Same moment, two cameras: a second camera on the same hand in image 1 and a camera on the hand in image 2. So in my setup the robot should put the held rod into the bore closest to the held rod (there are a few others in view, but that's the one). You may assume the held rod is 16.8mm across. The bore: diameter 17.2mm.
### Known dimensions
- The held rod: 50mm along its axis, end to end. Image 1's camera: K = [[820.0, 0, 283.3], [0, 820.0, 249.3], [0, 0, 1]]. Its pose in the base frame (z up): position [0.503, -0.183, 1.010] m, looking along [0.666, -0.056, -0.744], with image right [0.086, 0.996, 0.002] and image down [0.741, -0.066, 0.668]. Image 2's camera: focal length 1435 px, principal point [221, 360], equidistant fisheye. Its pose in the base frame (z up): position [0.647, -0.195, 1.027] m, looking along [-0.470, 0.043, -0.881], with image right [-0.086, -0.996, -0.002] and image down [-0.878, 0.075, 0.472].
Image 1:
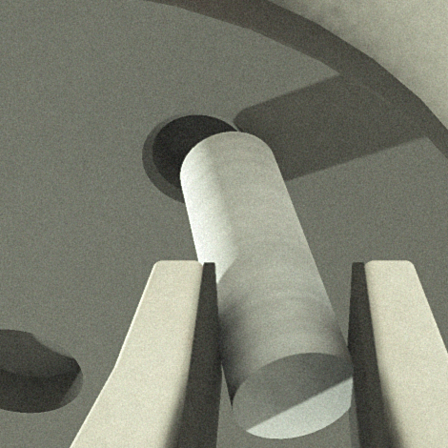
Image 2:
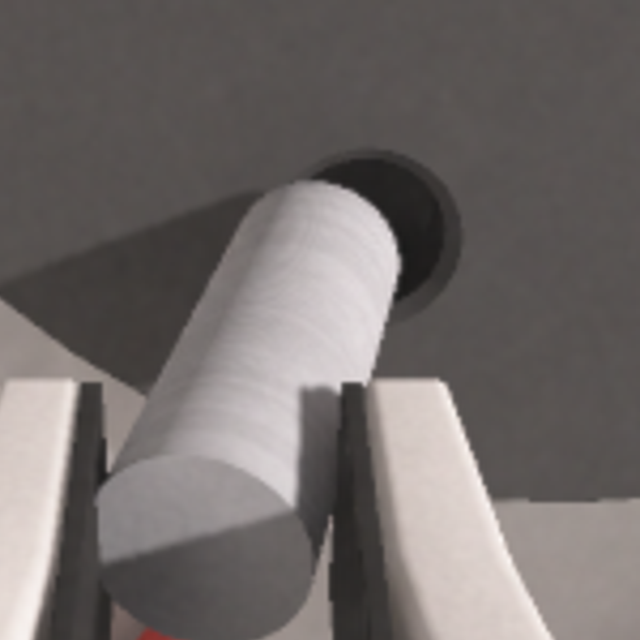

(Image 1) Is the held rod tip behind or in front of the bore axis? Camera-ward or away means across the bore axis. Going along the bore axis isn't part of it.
in front
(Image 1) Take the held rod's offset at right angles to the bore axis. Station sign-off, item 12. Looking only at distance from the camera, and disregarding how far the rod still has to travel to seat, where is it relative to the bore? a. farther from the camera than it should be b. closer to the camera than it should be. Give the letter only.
b
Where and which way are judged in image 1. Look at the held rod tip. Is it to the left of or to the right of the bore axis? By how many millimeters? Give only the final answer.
5.2 mm right
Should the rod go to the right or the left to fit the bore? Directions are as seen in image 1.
It should go to the left.
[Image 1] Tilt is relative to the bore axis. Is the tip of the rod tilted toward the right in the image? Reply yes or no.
no
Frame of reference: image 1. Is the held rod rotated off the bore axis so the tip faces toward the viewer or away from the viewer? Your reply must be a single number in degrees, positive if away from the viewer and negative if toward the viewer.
3
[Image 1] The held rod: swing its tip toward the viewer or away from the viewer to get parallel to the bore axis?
toward
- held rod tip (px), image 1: [228, 173]
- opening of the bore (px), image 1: [199, 161]
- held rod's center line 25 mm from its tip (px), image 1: [257, 267]
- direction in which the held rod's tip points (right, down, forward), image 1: [-0.22, -0.64, 0.73]
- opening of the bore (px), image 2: [365, 242]
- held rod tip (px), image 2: [316, 259]
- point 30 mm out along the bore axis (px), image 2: [395, 384]
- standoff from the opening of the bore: 3.9 mm
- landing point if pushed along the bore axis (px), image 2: [313, 244]
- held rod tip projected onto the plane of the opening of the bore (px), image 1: [229, 159]
